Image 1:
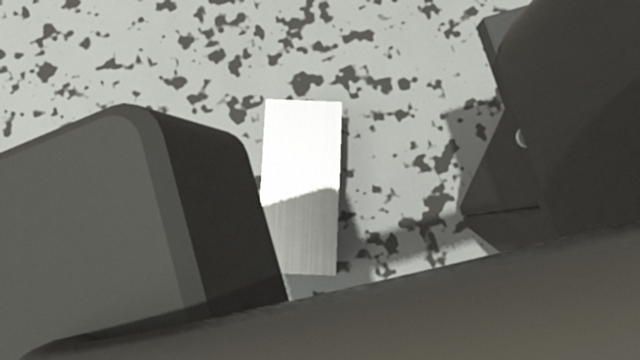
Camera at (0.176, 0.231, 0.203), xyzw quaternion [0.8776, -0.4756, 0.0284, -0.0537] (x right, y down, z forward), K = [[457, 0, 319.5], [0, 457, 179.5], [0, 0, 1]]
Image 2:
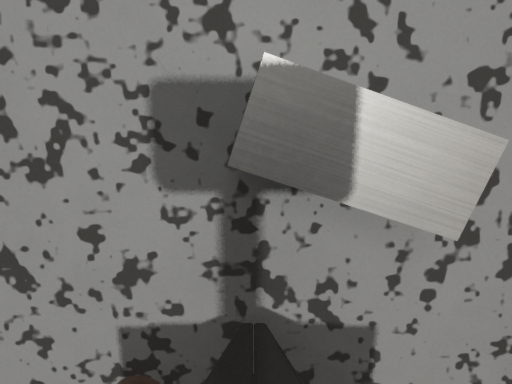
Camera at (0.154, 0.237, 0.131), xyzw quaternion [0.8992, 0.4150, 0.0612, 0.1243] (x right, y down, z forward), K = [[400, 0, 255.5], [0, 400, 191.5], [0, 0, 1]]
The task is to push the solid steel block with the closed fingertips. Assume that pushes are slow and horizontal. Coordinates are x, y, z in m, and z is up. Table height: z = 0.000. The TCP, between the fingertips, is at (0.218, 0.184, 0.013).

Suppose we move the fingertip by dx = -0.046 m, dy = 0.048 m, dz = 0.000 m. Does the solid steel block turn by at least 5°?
Yes

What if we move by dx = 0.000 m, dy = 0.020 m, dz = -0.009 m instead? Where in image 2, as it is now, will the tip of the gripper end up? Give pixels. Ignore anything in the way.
(296, 285)

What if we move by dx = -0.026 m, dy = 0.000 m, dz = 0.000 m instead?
(201, 280)

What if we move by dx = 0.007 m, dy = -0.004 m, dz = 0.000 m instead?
(256, 351)

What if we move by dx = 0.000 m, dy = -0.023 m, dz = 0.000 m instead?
(203, 369)
